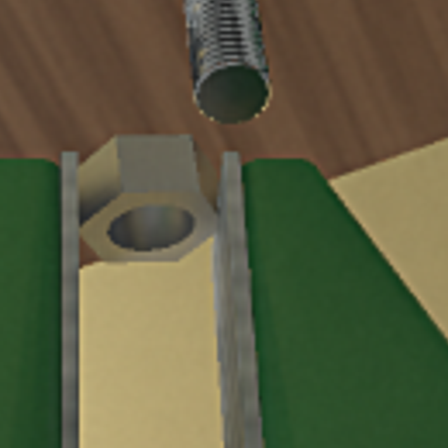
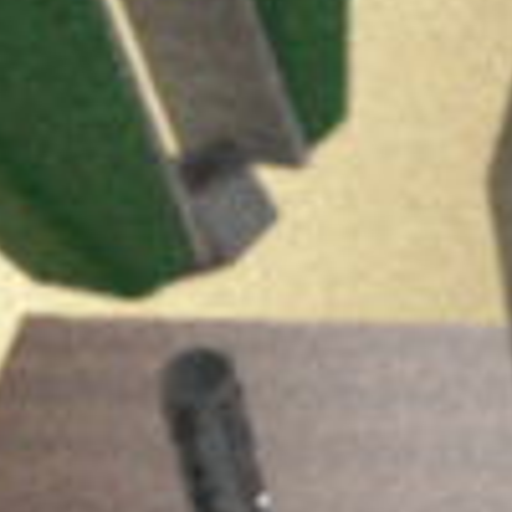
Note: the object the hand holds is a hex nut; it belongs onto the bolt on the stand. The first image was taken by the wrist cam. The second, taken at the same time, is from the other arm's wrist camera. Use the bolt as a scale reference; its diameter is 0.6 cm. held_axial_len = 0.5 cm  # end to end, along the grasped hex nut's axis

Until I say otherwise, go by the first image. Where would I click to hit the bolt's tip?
[232, 95]
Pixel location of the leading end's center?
[143, 169]
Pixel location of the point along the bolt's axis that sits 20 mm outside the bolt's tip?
[254, 265]
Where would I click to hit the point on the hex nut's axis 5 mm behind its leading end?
[151, 227]
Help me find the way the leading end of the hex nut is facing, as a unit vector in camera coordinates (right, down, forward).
[-0.10, -0.86, 0.50]
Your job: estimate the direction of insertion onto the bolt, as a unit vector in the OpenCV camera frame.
[-0.01, -0.65, 0.76]
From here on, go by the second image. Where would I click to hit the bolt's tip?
[196, 374]
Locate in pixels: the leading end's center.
[215, 239]
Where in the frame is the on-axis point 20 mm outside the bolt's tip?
[142, 146]
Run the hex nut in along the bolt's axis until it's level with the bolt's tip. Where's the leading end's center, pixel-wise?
[230, 307]
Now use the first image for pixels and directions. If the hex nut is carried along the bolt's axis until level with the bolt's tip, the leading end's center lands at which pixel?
[140, 120]
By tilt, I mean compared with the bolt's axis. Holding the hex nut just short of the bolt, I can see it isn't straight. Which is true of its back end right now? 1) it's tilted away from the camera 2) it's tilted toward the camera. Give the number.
1
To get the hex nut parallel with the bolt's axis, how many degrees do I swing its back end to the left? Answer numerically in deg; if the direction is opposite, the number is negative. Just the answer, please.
3
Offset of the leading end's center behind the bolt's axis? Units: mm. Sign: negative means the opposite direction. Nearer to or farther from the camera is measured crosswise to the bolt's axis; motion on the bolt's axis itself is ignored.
1.5
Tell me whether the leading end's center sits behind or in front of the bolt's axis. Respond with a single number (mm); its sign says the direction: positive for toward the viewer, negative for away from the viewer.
-1.5
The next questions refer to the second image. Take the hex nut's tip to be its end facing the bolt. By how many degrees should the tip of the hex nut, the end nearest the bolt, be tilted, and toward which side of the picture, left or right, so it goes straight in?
17° to the left
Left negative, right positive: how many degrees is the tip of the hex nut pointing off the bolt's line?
17°
